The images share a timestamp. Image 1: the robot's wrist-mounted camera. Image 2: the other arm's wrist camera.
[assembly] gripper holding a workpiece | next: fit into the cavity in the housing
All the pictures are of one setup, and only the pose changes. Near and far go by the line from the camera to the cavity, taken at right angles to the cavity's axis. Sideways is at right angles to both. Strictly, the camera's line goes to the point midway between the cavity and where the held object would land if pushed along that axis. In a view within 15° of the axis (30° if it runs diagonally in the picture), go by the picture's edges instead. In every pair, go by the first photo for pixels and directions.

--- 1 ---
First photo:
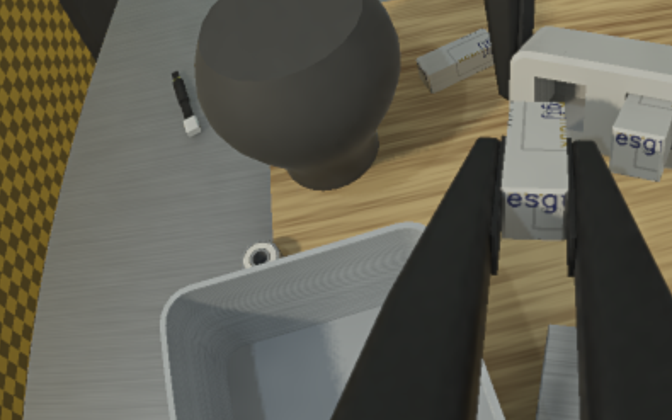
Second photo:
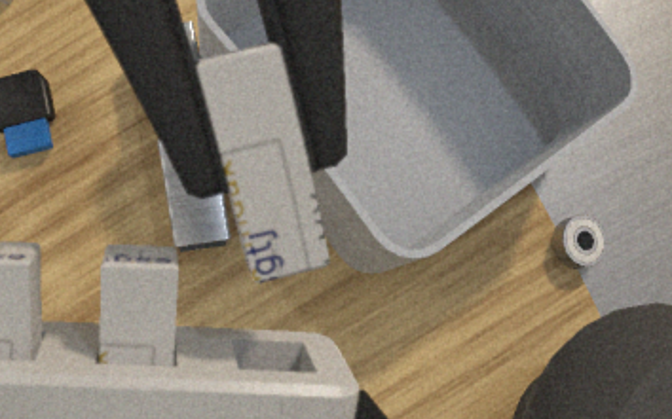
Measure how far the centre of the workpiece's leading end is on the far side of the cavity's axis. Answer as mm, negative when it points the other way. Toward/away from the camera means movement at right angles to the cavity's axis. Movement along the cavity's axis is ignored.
-4.1
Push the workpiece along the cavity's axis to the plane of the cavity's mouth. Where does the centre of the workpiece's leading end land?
[559, 91]

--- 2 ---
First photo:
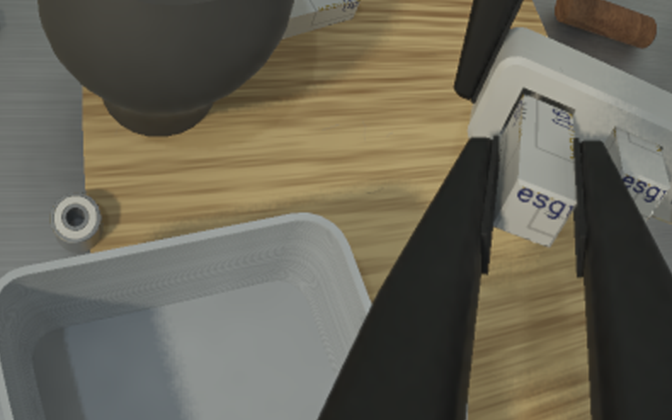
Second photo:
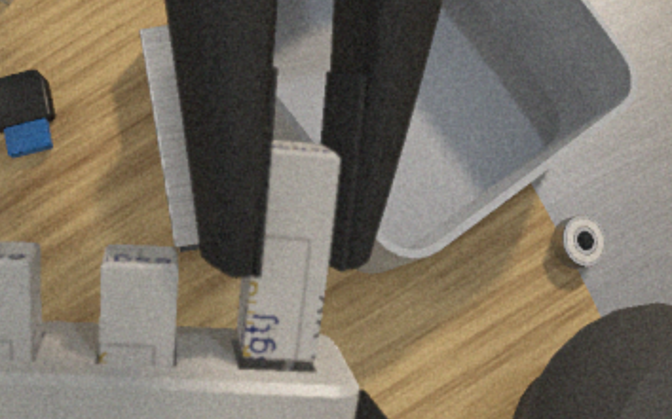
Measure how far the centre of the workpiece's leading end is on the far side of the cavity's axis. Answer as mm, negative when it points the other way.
-0.2
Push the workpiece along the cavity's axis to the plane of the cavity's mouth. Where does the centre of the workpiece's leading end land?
[537, 121]

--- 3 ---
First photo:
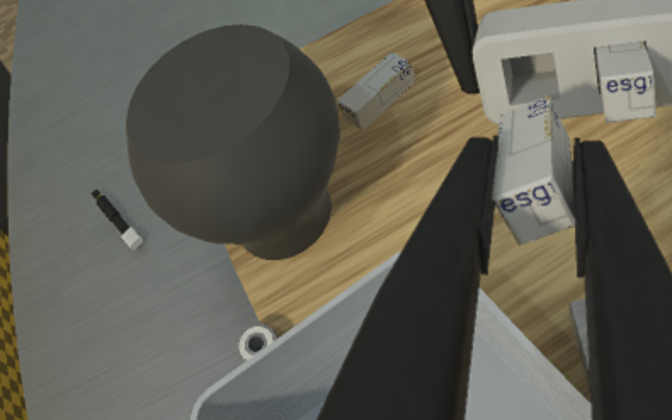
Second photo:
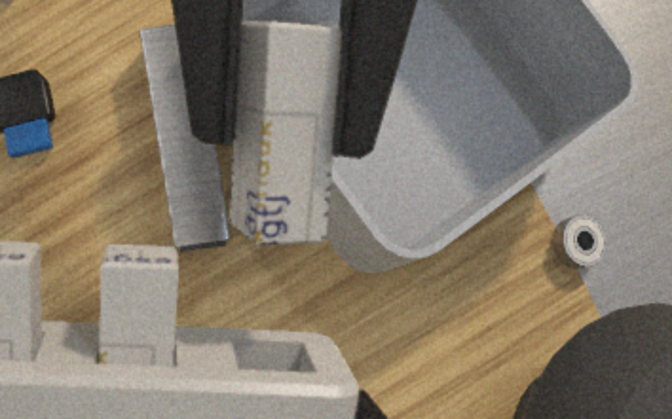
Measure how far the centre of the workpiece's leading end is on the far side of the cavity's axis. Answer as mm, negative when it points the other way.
2.1
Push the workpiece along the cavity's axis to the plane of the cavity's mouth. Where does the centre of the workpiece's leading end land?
[536, 85]

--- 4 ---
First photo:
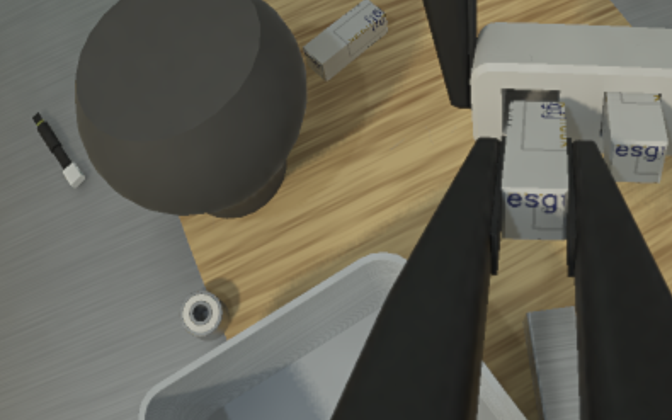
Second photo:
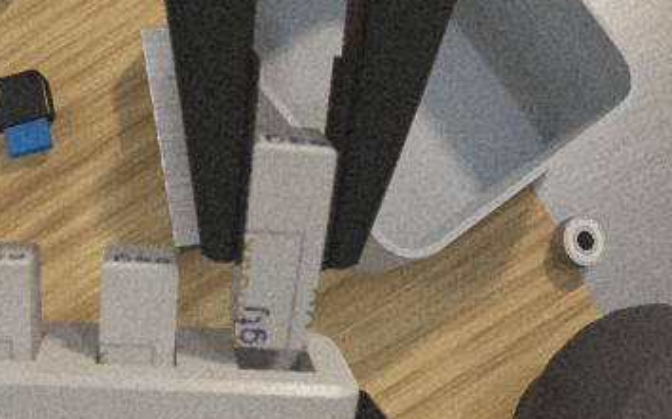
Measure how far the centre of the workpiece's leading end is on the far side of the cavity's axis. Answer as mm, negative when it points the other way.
0.0
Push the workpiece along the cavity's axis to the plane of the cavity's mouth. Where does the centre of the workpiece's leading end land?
[537, 112]

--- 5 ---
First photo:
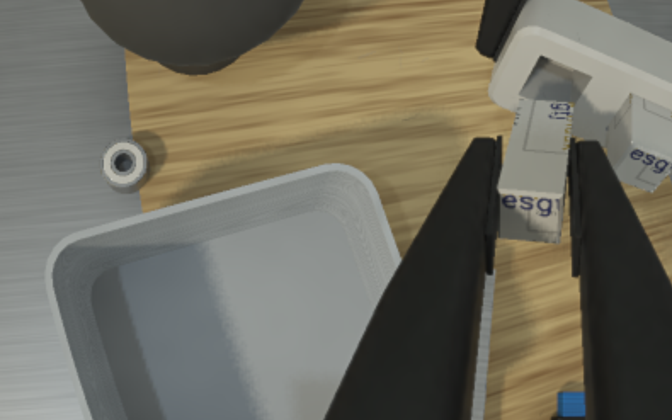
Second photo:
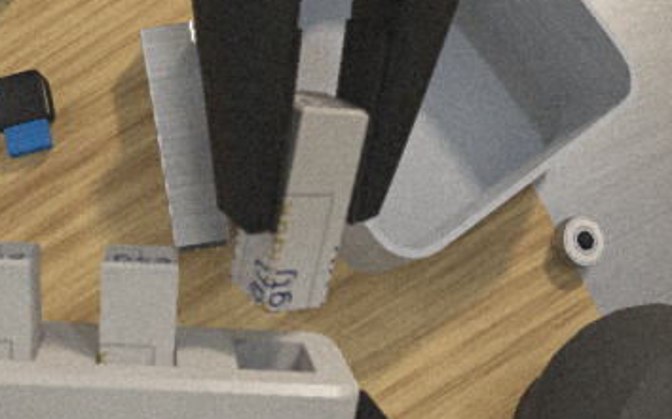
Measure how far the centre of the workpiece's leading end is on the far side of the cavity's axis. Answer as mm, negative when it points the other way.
3.8
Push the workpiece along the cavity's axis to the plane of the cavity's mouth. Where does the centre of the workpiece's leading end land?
[549, 95]
